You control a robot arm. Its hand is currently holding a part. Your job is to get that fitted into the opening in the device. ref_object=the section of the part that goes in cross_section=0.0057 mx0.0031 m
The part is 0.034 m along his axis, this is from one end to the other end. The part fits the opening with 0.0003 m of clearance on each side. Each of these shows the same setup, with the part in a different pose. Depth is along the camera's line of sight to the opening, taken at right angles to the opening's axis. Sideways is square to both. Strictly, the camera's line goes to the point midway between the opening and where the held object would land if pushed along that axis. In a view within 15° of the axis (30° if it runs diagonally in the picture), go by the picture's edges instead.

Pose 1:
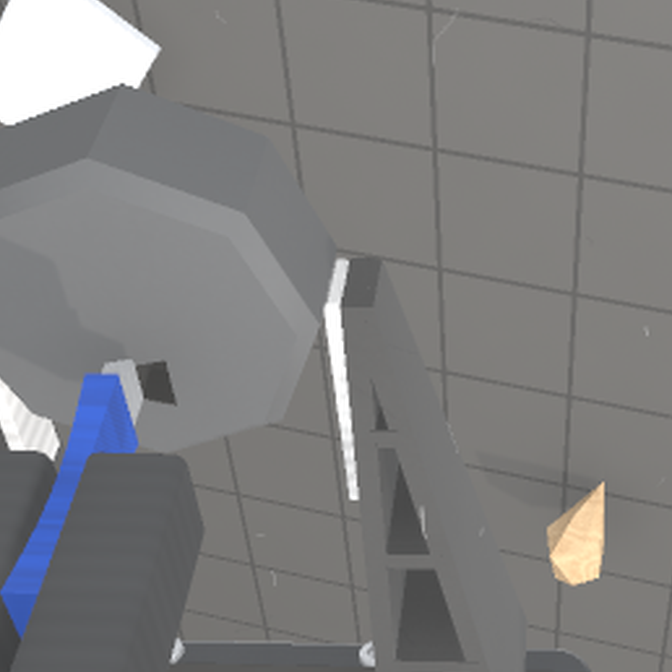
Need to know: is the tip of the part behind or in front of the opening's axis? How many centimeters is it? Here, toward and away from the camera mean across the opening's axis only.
In front, 0.09 cm
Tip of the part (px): [124, 377]
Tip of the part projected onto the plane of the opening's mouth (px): [127, 368]
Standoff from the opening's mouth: 0.15 cm

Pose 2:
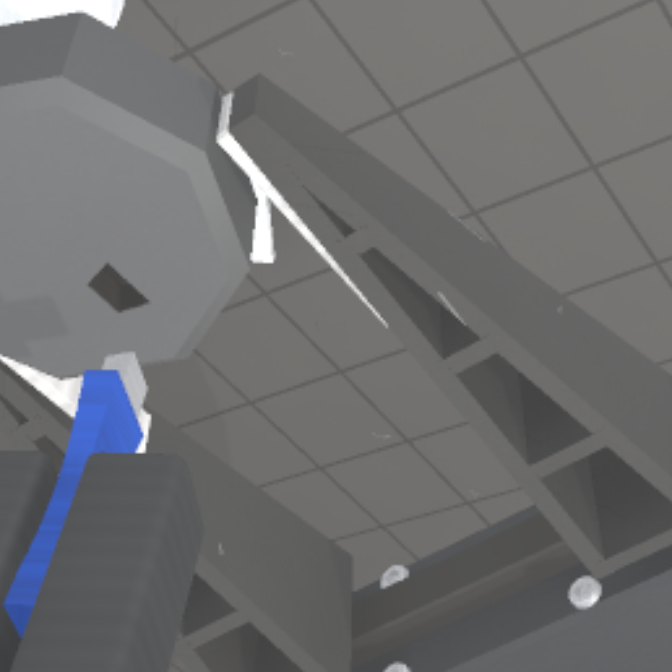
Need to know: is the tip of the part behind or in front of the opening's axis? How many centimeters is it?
Behind, 0.18 cm
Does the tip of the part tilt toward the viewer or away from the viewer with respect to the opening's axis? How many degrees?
Toward, 7.6°
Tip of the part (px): [126, 369]
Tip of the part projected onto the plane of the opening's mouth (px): [138, 308]
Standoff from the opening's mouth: 1.05 cm
